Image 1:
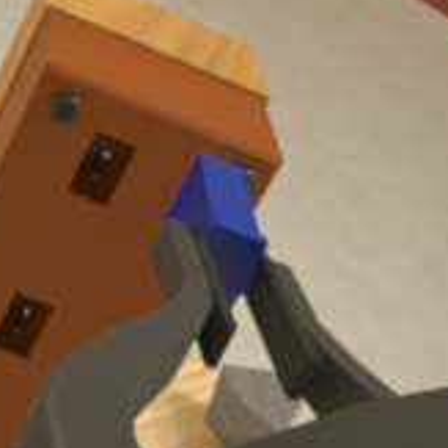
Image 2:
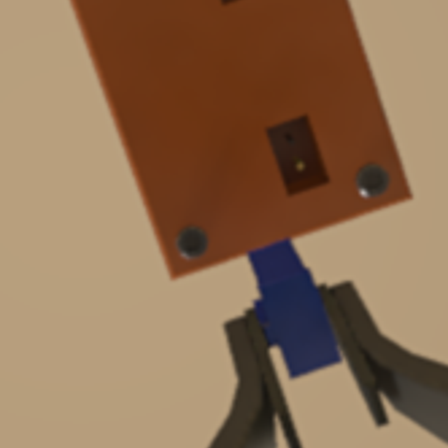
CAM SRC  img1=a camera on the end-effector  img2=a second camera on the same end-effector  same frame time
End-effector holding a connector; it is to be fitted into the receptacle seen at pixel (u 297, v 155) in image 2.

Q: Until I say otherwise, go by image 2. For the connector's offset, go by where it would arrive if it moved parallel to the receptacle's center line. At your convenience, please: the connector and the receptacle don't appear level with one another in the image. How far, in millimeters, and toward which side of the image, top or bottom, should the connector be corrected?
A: Toward the top, 15.0 mm
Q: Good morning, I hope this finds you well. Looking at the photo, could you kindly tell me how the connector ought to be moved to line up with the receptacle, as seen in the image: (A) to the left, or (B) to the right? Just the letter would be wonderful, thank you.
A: B
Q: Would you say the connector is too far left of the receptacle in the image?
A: Yes
